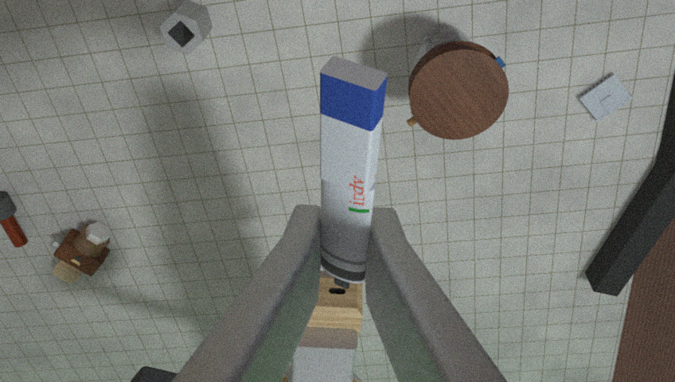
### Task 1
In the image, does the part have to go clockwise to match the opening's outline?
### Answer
No.

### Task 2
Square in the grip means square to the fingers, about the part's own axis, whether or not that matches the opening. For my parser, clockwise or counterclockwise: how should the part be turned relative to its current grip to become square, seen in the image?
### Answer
counterclockwise

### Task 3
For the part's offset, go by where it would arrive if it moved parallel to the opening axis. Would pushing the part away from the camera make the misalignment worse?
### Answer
No

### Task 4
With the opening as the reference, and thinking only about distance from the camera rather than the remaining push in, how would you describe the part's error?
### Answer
Closer to the camera than the target

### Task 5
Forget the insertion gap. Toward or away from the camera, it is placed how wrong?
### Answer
Too much toward the camera

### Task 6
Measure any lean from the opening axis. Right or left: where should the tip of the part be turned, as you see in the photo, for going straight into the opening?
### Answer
left

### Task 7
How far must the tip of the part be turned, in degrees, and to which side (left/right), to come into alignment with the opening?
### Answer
2 degrees, left

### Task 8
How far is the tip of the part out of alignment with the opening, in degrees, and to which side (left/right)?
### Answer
2 degrees, right
